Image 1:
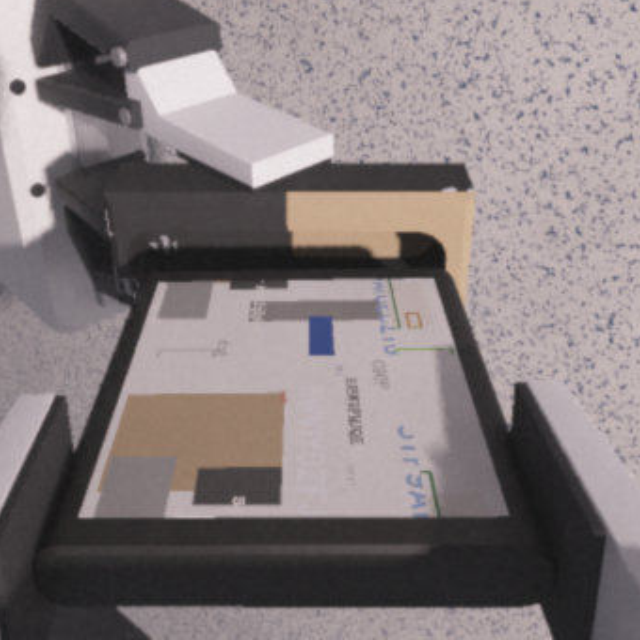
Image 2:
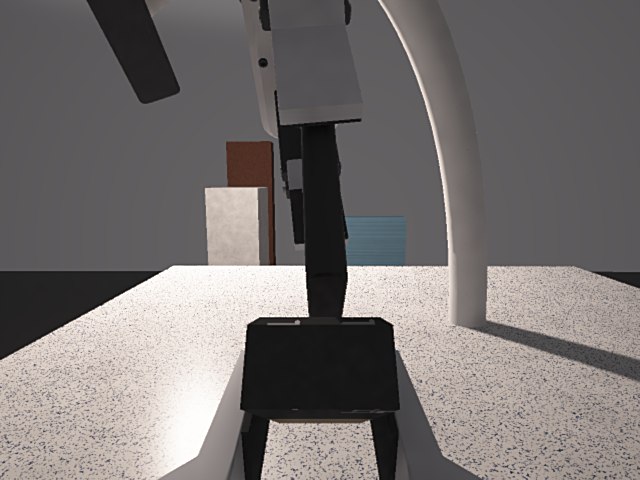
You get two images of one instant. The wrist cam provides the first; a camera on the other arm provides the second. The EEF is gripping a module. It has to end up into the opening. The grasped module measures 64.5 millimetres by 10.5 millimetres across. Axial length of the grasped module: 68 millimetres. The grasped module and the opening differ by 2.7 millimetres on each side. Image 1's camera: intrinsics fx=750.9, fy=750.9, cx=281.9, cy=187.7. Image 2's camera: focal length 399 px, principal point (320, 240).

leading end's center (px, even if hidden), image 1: (296, 290)
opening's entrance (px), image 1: (284, 262)
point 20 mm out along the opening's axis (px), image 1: (278, 316)
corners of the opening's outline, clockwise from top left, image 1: (123, 230), (448, 231), (443, 294), (132, 291)
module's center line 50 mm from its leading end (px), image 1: (293, 469)
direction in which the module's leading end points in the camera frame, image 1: [0.02, -0.39, 0.92]
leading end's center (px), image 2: (325, 317)
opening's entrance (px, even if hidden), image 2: (325, 351)
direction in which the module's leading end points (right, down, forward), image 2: [0.05, 0.88, -0.48]
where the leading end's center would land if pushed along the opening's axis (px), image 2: (325, 353)
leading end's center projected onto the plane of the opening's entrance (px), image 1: (298, 262)
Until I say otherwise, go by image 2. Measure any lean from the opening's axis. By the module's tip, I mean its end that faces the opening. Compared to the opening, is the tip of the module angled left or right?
Right.
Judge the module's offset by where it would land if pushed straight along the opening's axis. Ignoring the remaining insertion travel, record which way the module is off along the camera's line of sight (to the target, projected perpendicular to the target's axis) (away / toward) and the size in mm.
Away, 3.1 mm
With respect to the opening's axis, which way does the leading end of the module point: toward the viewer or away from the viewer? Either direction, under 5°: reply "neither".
neither
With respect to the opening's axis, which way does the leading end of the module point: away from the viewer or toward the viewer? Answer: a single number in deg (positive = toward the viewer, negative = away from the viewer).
2
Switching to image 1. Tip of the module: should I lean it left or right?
Right.
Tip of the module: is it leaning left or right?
Left.
